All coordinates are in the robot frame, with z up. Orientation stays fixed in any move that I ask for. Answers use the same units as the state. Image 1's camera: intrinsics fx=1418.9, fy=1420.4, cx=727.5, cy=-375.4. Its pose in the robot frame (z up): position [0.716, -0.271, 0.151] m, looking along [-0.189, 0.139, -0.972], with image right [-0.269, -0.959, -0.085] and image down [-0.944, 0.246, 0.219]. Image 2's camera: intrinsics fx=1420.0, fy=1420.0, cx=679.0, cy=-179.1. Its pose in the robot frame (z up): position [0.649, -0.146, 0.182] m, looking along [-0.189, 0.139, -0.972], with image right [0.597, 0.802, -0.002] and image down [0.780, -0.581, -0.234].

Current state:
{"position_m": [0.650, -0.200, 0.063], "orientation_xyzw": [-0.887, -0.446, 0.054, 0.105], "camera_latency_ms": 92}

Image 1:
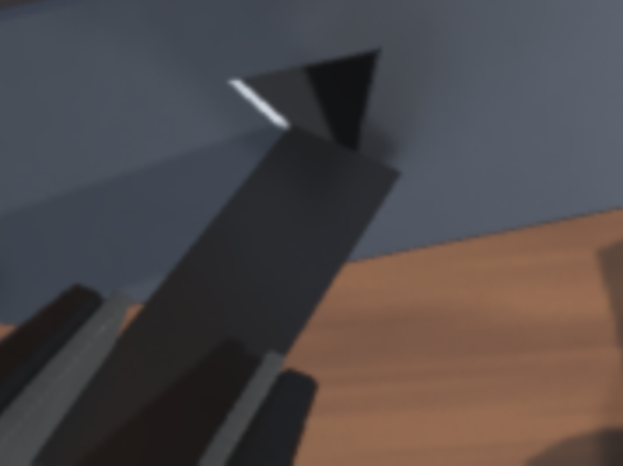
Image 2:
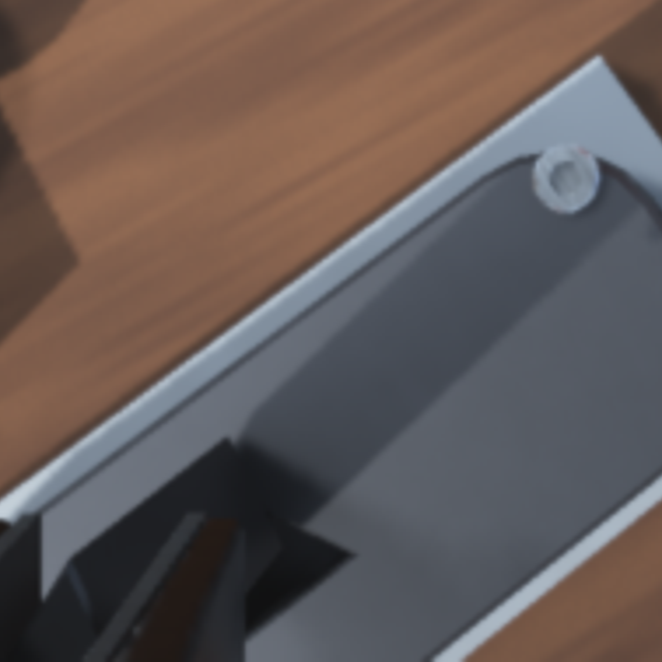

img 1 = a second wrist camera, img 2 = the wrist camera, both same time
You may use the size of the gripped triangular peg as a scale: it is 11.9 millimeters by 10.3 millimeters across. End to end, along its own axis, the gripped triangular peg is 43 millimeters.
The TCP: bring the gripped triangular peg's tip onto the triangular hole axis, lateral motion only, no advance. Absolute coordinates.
[0.657, -0.200, 0.063]
